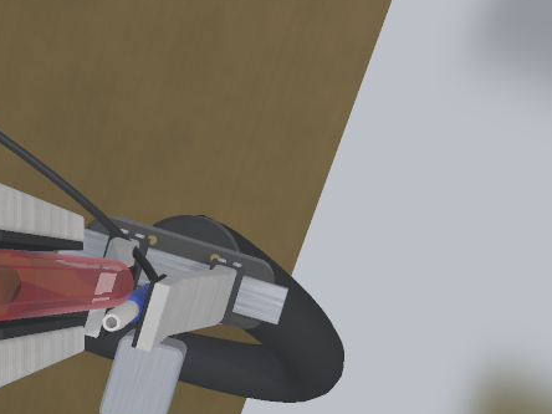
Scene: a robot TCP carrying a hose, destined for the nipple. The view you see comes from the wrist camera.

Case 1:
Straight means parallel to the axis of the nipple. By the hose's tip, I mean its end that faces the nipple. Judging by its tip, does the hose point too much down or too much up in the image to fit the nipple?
down
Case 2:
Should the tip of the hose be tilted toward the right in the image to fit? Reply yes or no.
no
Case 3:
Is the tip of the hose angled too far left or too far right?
Too far right
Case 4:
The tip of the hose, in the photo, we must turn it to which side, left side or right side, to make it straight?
left
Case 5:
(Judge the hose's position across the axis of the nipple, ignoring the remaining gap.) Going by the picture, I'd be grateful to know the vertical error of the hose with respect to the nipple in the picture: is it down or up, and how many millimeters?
Up, 14.5 mm
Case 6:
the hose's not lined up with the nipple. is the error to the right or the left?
to the right
